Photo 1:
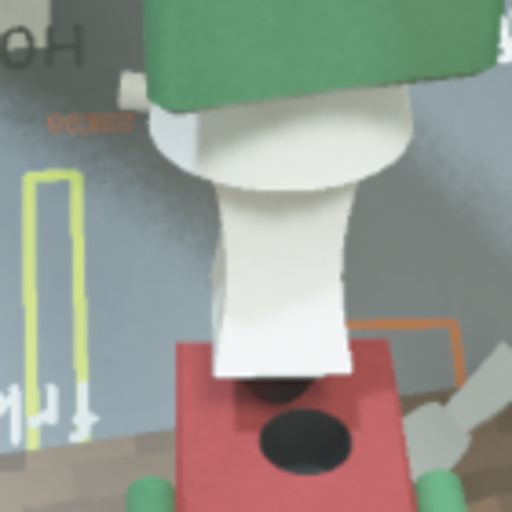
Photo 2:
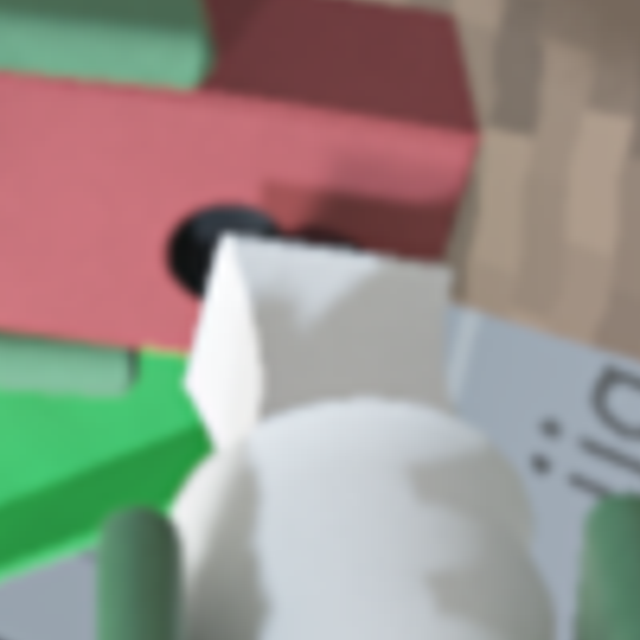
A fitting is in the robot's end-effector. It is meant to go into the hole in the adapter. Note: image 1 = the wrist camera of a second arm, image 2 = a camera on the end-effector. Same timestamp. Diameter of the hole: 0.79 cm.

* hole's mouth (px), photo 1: [306, 441]
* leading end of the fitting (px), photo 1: [277, 384]
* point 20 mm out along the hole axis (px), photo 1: [315, 254]
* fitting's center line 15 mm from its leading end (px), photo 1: [279, 242]
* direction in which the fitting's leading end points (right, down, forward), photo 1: [0.03, 0.72, 0.69]
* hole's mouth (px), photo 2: [226, 254]
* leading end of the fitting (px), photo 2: [308, 259]
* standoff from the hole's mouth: 2 mm
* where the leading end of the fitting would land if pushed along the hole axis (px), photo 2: [306, 237]
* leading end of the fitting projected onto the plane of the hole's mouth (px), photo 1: [276, 404]

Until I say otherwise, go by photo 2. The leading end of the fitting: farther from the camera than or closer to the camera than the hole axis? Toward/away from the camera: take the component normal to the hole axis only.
closer

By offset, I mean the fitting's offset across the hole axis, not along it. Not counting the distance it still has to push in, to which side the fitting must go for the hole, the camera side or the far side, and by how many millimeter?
To the far side, 1 mm.

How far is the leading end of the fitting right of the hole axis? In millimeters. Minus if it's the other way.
5

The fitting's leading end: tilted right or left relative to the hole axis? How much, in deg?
2° left
